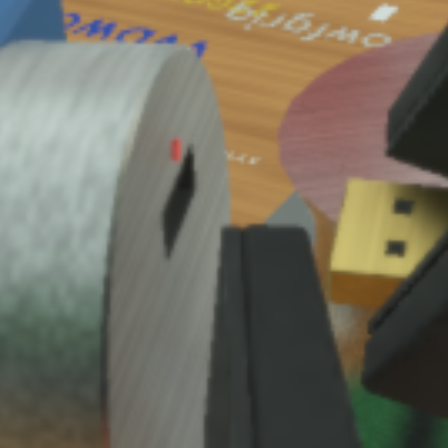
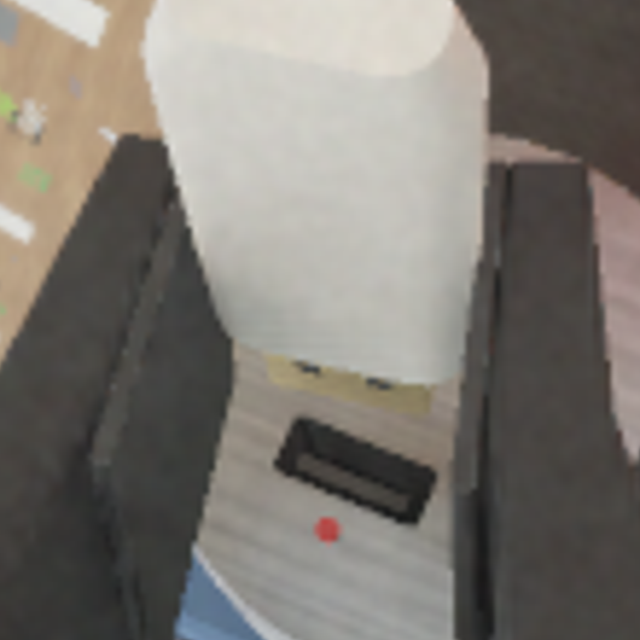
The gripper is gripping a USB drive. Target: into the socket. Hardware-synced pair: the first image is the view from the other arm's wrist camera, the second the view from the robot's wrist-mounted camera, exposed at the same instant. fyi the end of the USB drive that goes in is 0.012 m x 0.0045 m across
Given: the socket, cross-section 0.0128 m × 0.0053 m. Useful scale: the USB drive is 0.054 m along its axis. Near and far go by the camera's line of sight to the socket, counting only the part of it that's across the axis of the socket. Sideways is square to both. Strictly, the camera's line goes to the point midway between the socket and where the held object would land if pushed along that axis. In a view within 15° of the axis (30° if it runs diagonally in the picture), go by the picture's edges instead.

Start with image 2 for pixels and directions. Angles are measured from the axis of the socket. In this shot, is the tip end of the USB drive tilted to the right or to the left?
It's tilted to the left.
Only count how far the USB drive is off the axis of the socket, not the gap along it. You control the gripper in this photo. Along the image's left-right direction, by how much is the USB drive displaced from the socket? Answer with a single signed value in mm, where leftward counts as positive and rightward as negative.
-2.3 mm
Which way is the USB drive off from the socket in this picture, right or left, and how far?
Right, 2.3 mm
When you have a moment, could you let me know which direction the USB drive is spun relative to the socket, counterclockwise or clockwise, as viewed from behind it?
Counterclockwise
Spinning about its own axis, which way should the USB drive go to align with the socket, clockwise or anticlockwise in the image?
It should go clockwise.
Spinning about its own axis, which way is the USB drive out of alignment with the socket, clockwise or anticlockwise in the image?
It's out anticlockwise.
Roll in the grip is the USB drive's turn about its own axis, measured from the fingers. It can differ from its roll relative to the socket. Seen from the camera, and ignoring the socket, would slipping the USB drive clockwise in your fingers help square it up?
No
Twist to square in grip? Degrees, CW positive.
-8°
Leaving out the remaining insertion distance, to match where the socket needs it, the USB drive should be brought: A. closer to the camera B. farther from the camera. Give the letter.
A
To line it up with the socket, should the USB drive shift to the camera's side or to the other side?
the camera's side
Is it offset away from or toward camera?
Away
